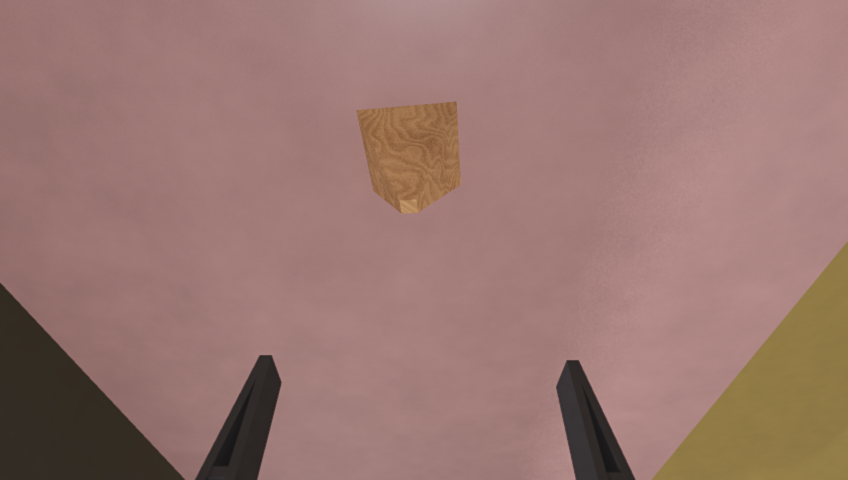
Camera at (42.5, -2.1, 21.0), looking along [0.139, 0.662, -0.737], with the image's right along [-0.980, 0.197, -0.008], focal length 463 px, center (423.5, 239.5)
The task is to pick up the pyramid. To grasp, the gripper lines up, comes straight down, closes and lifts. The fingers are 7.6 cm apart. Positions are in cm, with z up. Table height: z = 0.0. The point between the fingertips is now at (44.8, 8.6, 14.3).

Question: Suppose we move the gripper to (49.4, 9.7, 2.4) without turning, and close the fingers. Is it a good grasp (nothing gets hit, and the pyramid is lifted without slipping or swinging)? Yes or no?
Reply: No

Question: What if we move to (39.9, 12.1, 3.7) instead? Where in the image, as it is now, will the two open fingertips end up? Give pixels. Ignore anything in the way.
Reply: (459, 200) and (621, 202)
